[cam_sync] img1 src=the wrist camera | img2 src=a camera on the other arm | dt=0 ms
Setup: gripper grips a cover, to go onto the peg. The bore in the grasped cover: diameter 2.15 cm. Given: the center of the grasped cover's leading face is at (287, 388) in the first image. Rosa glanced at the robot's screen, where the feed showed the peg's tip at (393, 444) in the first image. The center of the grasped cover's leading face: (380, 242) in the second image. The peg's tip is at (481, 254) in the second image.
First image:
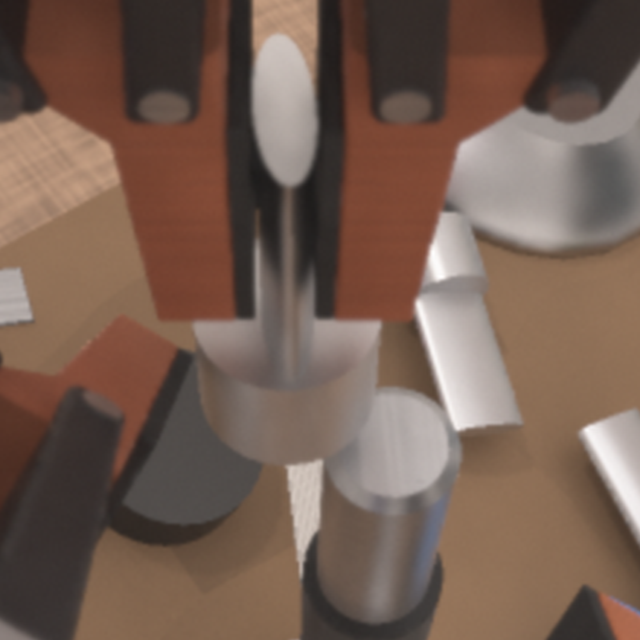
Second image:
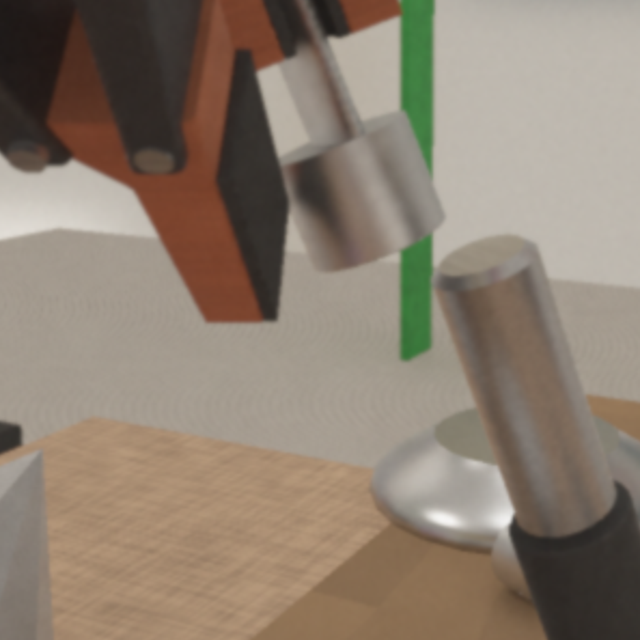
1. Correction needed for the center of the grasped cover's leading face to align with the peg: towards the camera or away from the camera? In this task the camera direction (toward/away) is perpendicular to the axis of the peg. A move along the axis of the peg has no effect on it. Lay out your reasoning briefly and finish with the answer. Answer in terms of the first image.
The first image: leading end at (287, 388), peg at (393, 444)
The second image: leading end at (380, 242), peg at (481, 254)
Let g be the gap along the axis, d the offset away from the first image's camera, and s the offset to the right in the first image
s ≈ -15.7 mm
In the first image it looks 5.2 mm out along the axis: 0.4 g + 0.91 d + 0.08 s = 5.2
In the second image it looks 7.6 mm out along the axis: 0.94 g + 0.33 d + 0.08 s = 7.6
Solving: g = 8.2 mm, d = 3.5 mm
=> towards

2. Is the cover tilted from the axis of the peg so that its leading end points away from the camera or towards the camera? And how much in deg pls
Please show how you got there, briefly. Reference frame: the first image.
Leading end at (287, 388)
50 mm back along its center line: (284, 160)
If it were straight, that would be at (288, 197)
The difference has a component of 38.5 px away from the camera
At about 7.33 px/mm, that's 38.5 / 7.33 = 5.3 mm
Its back end leans asin(5.3 / 50) = 6° that way, so its leading end points towards the camera
=> towards, 6°

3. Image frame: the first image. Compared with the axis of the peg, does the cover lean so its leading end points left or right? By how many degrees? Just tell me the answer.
right, 1°
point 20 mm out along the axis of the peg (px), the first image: (402, 384)
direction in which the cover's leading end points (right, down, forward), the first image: [0.01, 0.61, 0.79]
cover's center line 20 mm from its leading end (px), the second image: (336, 136)
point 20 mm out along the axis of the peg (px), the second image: (446, 150)
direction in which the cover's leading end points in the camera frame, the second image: [0.35, 0.90, 0.25]
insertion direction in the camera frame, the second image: [0.30, 0.89, 0.35]
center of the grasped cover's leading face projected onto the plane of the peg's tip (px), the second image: (395, 284)
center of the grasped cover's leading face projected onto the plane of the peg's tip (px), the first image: (287, 413)
